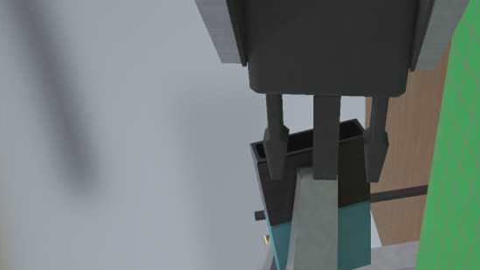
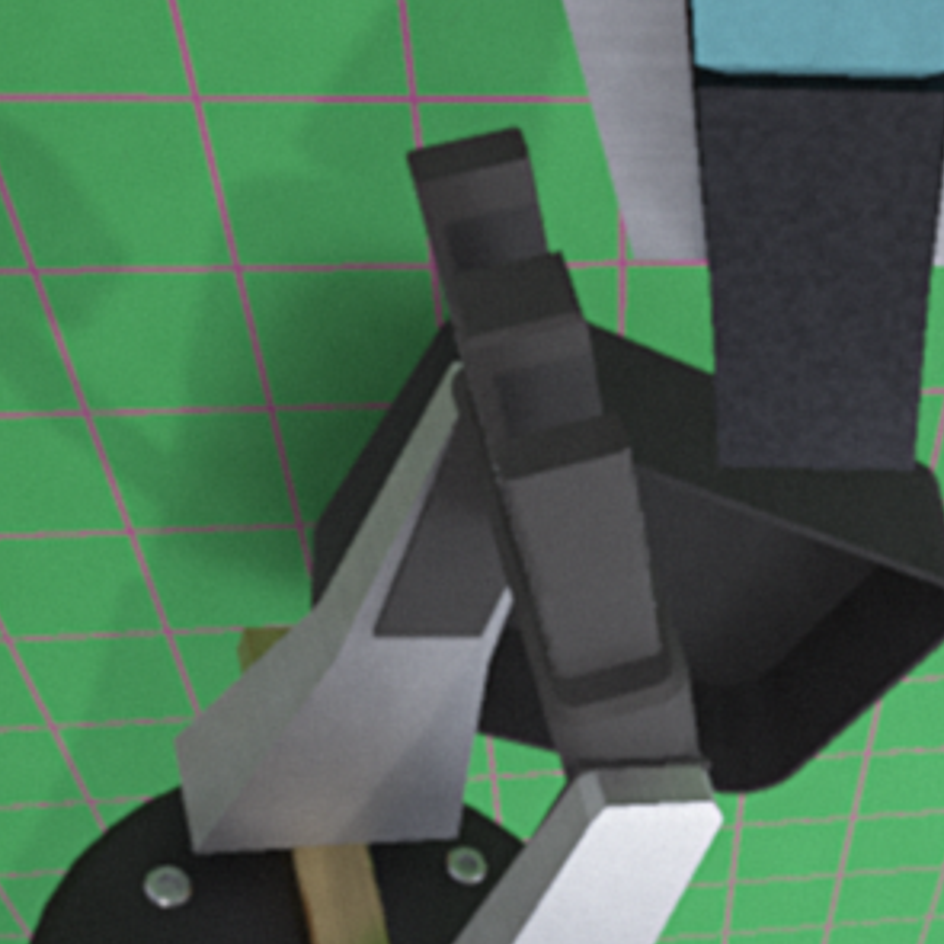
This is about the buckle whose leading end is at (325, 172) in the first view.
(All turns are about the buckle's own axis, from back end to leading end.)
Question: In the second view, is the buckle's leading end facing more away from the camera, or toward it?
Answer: Toward
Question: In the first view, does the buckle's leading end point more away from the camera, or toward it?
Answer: Away
